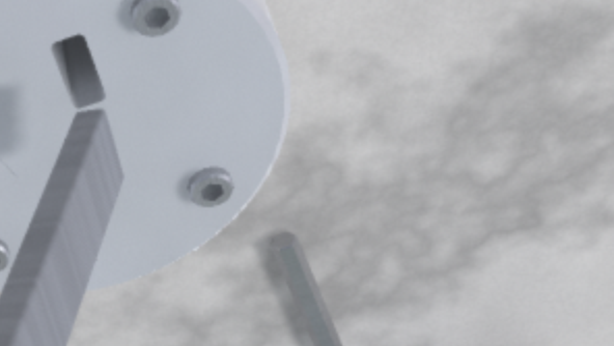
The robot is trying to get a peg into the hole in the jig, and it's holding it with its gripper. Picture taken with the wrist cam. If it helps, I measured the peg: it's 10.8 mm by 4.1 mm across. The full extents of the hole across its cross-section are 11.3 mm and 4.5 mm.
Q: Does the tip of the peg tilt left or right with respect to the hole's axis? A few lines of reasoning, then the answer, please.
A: Tip at (99, 146)
30 mm back along its center line: (47, 285)
If it were straight, that would be at (133, 313)
The difference has a component of 78.6 px left
At about 9.07 px/mm, that's 78.6 / 9.07 = 8.7 mm
Its rear end leans asin(8.7 / 30) = 17° that way, so its tip points right
Answer: Right
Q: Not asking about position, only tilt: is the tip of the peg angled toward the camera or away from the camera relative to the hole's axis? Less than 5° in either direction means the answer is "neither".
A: Away
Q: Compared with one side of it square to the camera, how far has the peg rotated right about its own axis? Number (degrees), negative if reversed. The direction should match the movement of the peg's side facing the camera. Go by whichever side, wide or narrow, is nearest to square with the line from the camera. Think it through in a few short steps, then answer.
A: Across its tip, its midline runs from (84, 149) to (115, 144)
Square to the camera, that would run from (84, 141) to (114, 152)
So it's rolled about 32° left
Answer: -32
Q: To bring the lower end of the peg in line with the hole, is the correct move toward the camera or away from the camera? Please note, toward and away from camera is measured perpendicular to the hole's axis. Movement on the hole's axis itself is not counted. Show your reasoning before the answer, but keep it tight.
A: Tip at (99, 146), hole at (78, 72)
Gap along the axis ≈ 9.6 mm
Pushed straight in, it lands at (90, 101)
Its miss has a component of 31.2 px away from the camera
Scale that way ≈ 6.18 px/mm
Offset = 31.2 / 6.18 = 5.0 mm
Answer: Toward
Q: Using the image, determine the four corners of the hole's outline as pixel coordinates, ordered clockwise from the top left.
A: (49, 44), (83, 32), (107, 99), (74, 110)
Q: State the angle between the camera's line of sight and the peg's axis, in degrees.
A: 33°
